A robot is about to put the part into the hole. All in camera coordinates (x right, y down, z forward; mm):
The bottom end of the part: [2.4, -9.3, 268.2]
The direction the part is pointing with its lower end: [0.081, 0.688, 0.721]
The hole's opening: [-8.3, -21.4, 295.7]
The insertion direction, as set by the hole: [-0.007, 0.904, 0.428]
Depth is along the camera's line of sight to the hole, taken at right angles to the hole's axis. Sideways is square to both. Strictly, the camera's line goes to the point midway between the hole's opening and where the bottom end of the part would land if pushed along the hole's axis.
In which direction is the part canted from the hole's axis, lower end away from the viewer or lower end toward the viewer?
away
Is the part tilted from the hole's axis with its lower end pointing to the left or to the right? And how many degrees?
right, 5°
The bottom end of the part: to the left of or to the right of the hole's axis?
right
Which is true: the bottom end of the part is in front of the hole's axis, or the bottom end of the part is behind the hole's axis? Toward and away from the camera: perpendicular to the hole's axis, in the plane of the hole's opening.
in front
